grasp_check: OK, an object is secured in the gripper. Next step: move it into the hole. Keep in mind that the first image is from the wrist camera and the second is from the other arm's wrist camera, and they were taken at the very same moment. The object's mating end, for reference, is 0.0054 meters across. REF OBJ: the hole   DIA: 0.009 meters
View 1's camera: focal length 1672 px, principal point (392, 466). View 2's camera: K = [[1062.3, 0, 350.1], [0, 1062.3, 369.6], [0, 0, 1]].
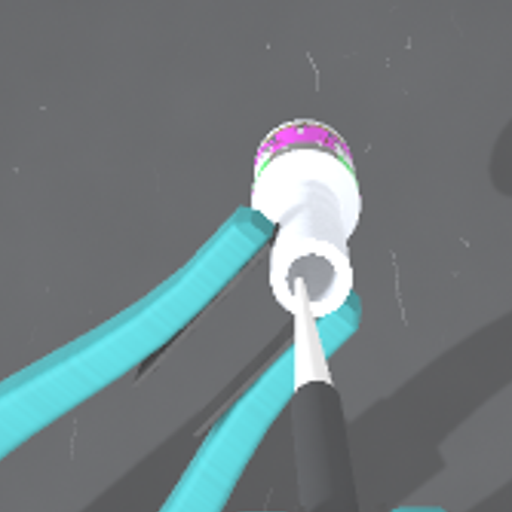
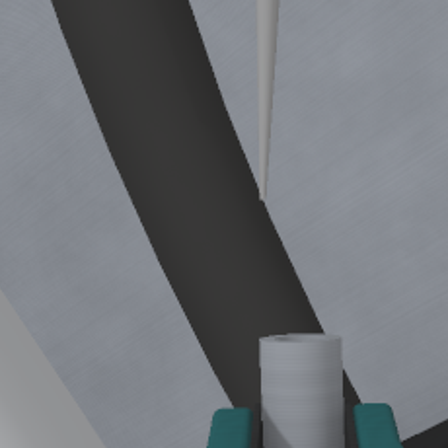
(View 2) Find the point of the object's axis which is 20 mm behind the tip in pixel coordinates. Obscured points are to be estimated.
(265, 77)

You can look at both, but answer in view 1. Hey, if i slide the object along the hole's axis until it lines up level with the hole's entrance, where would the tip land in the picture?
(298, 245)

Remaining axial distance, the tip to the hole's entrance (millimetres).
23.4 mm

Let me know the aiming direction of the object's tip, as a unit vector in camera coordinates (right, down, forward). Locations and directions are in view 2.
[-0.04, 0.99, 0.16]

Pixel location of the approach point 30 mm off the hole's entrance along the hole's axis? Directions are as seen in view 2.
(295, 157)

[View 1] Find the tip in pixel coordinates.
(299, 280)

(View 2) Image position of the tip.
(262, 199)

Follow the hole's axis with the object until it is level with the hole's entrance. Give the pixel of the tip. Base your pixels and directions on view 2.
(267, 337)

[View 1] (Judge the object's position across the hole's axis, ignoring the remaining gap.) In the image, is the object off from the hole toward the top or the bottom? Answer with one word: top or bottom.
top

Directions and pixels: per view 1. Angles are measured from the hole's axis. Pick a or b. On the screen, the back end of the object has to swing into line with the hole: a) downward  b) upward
b

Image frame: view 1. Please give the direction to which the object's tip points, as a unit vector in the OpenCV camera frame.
[-0.09, -0.42, 0.90]

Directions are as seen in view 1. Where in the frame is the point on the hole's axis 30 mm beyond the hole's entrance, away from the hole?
(315, 327)

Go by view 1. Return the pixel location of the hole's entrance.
(311, 278)

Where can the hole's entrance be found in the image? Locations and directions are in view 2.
(300, 337)

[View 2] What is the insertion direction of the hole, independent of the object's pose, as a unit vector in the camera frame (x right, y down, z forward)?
[0.02, 0.99, 0.13]

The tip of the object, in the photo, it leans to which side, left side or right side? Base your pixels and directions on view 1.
left

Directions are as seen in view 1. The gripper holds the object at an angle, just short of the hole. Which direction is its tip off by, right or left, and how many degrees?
Left, 2 degrees
